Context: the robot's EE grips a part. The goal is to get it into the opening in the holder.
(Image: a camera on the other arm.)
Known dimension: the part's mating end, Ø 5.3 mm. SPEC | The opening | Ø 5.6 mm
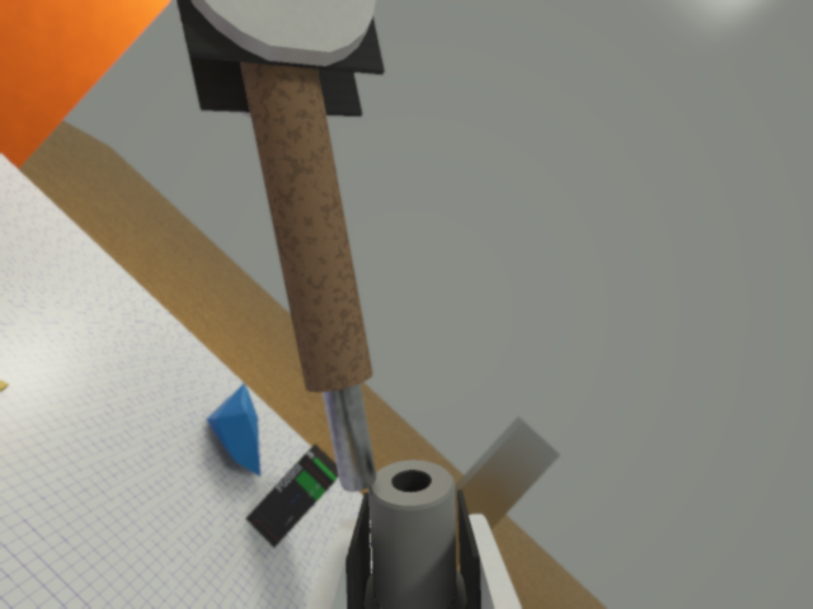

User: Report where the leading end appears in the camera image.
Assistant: (359, 481)
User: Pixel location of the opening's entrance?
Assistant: (411, 480)
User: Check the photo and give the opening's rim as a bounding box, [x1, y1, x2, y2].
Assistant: [392, 470, 430, 491]
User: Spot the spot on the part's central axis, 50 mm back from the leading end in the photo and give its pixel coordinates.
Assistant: (291, 127)
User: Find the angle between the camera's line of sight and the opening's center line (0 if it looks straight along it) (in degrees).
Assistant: 59°
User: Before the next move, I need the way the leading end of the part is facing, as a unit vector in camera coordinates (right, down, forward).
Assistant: [0.16, 0.98, 0.10]
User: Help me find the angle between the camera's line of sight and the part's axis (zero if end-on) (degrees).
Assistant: 61°
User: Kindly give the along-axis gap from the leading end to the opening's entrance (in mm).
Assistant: 0.5 mm
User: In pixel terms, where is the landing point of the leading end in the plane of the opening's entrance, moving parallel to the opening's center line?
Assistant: (359, 484)
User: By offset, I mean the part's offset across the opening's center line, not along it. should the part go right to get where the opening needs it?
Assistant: yes
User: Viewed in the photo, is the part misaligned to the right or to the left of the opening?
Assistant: Left
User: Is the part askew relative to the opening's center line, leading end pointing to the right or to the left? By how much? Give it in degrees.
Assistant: right, 8°
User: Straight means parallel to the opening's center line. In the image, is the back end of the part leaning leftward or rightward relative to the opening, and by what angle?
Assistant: Leftward, 8°
